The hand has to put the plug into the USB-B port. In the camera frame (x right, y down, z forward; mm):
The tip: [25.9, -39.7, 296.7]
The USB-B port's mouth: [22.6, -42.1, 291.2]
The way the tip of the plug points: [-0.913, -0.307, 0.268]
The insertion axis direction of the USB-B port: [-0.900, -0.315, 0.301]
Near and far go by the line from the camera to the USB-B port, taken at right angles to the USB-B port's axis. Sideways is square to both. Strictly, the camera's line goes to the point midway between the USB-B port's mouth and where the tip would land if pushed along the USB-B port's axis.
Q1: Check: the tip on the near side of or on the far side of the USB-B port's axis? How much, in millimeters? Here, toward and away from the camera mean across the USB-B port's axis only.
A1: 6 mm to the far side
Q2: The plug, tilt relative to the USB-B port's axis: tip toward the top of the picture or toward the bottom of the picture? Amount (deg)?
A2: 0 deg
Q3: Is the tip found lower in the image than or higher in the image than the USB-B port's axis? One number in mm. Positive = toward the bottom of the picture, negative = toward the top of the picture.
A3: 2
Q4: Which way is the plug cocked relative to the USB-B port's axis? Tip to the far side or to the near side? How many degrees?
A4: 2 deg to the near side
